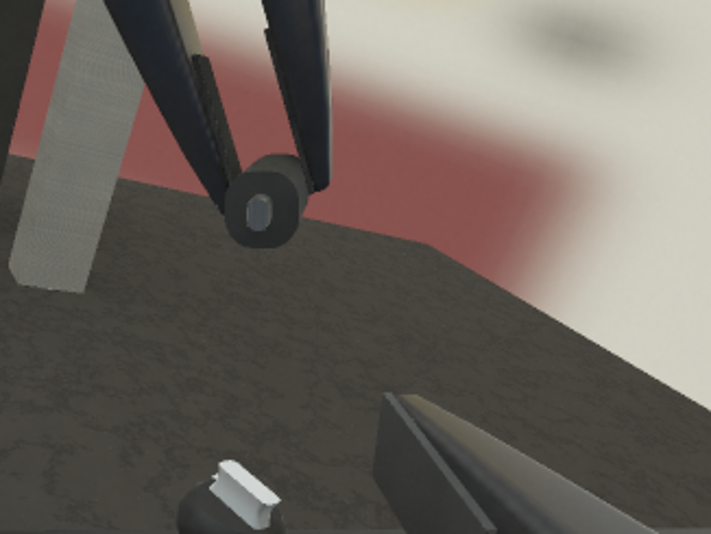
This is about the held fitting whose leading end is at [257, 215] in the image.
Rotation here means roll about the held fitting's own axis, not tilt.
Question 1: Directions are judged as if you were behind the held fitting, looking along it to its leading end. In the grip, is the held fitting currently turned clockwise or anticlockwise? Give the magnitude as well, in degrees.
16.8° anticlockwise
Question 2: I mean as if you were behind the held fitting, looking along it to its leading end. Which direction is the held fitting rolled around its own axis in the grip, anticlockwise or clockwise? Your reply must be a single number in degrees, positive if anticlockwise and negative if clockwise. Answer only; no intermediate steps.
16.8
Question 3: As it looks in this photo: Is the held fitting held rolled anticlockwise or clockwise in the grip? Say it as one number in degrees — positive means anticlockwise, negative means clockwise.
-16.8
